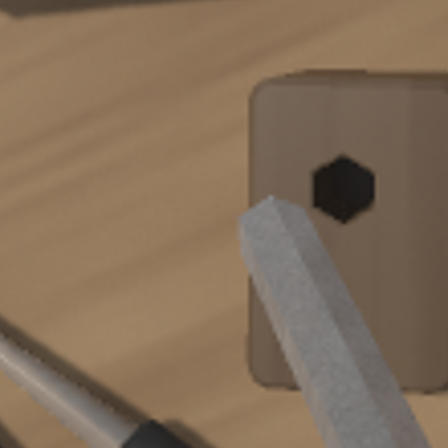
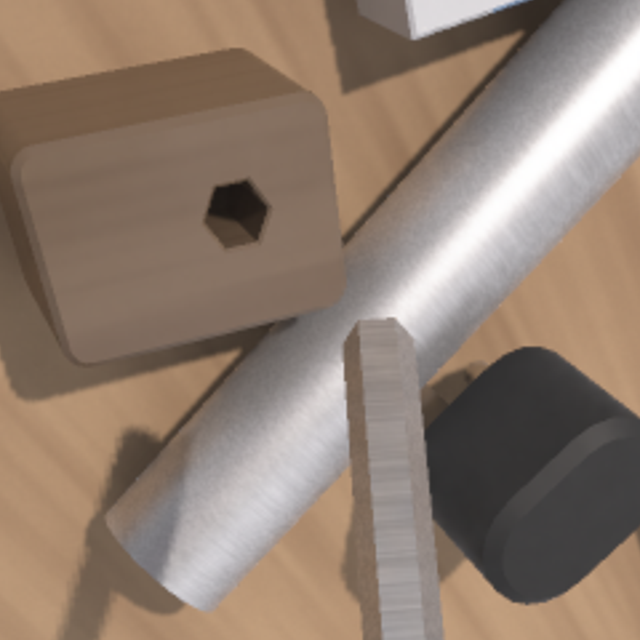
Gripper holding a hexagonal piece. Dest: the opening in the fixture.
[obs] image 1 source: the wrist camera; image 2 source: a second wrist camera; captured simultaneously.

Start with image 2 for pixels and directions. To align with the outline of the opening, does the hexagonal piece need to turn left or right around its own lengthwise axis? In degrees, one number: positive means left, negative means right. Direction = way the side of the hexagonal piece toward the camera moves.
-3
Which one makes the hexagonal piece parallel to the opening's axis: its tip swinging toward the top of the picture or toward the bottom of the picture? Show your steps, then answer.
Tip at (378, 341)
30 mm back along its center line: (400, 601)
If it were straight, that would be at (517, 476)
The difference has a component of 126.4 px toward the bottom of the picture
At about 10.01 px/mm, that's 126.4 / 10.01 = 12.6 mm
Its tail end leans asin(12.6 / 30) = 25° that way, so its tip points toward the top of the picture
Answer: Down
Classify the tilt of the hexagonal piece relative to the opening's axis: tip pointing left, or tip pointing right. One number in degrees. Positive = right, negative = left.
17
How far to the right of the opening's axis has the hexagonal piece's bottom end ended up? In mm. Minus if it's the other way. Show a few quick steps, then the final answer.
Tip at (378, 341), opening at (237, 216)
Gap along the axis ≈ 42.9 mm
Pushed straight in, it lands at (246, 214)
Its miss has a component of 8.9 px right
Scale that way ≈ 7.76 px/mm
Offset = 8.9 / 7.76 = 1.1 mm
Answer: 1.1
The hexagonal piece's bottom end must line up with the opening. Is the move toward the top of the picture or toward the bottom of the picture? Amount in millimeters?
0.1 mm down
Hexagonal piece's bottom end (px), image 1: (271, 229)
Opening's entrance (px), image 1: (343, 190)
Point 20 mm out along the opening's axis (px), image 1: (314, 211)
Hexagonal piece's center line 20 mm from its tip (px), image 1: (323, 336)
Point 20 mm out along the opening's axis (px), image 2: (291, 269)
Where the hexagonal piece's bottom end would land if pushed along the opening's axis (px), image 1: (343, 181)
